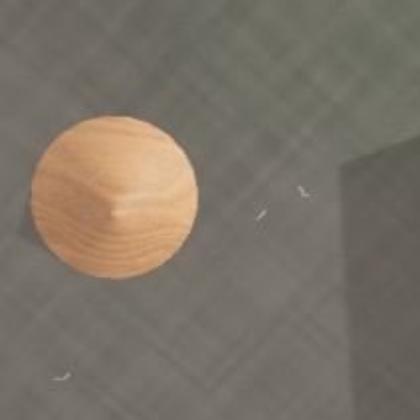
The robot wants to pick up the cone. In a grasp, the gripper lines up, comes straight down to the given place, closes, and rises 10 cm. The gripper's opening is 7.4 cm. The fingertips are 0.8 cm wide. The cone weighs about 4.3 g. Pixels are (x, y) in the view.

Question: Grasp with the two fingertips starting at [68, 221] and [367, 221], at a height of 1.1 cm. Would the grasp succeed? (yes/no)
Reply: no
